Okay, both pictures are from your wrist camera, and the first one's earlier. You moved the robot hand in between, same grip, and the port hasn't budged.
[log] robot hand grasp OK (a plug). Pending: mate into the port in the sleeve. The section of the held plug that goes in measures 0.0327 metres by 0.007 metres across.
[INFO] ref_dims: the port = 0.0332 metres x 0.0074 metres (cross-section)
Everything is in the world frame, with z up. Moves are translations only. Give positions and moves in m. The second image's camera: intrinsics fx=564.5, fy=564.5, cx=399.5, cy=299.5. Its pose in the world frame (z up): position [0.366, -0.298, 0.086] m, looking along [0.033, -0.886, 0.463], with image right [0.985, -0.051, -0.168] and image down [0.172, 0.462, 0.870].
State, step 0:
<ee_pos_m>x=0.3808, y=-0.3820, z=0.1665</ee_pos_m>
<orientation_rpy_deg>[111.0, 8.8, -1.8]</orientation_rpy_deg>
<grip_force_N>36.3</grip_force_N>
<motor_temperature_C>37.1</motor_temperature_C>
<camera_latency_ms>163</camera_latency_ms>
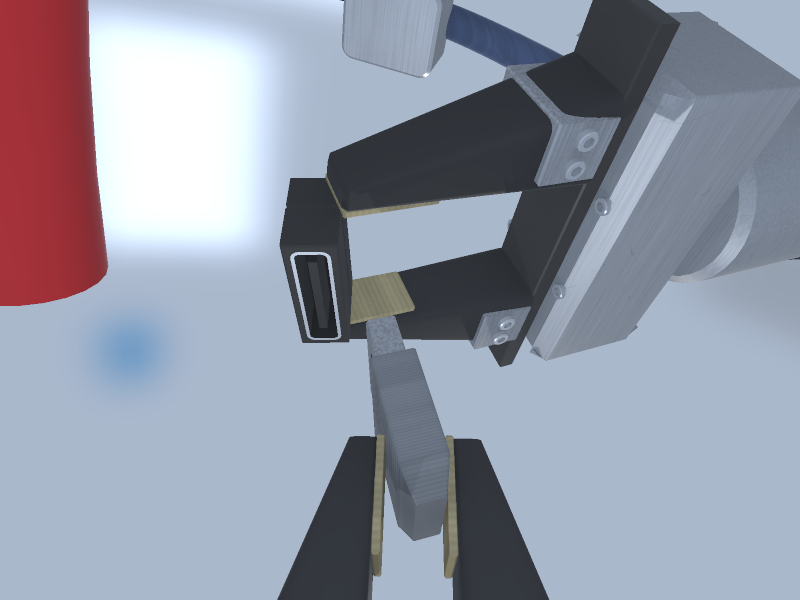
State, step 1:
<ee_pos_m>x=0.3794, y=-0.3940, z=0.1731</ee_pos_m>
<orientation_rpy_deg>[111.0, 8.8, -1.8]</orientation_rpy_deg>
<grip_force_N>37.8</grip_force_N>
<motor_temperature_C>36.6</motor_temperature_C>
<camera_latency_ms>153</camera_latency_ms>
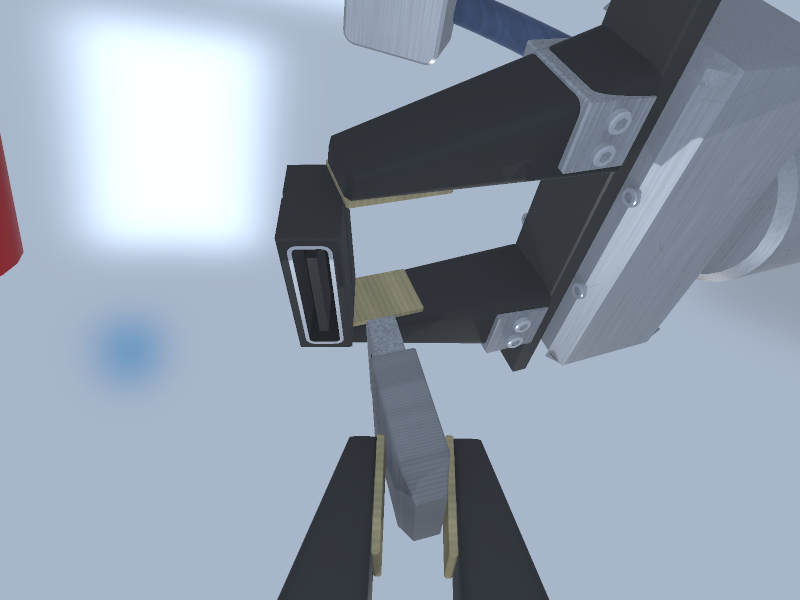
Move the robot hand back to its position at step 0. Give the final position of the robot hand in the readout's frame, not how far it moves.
x=0.3808, y=-0.3820, z=0.1665
